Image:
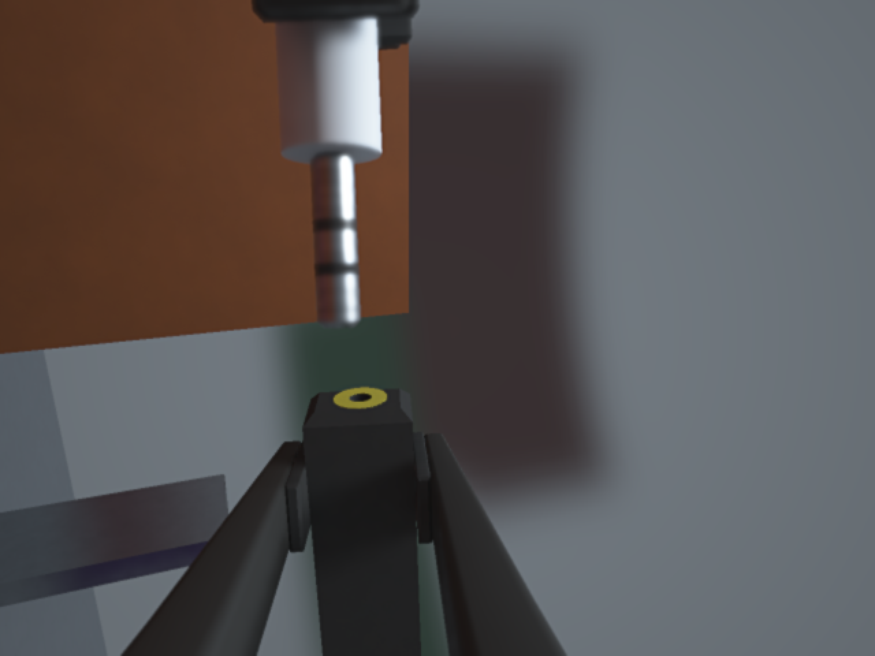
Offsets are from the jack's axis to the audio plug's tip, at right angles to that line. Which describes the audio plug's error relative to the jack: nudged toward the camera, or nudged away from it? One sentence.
It's nudged toward the camera.
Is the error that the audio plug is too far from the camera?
No
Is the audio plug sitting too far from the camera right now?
No
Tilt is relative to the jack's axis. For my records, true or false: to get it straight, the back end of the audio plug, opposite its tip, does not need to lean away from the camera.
True
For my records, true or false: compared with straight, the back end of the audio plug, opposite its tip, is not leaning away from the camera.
False
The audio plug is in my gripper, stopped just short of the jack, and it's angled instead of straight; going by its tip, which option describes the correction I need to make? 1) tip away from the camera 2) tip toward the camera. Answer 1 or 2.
1
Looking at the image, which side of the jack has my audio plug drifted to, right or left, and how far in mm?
Left, 1.9 mm
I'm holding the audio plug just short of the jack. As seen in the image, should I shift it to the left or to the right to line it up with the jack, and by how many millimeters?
To the right, 1.9 mm
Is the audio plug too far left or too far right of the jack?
left
